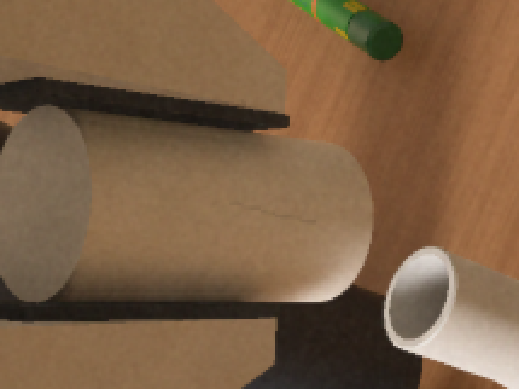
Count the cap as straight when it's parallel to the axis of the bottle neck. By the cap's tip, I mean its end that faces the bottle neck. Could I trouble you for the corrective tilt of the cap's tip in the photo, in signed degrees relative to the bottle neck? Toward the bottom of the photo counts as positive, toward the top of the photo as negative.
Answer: +14°
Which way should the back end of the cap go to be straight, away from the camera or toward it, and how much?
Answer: Away from the camera, 10 degrees.
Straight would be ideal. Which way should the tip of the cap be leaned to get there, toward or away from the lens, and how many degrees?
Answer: Toward the lens, 10°
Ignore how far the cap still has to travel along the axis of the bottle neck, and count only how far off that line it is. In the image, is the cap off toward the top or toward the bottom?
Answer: Top
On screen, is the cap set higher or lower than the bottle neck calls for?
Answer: higher
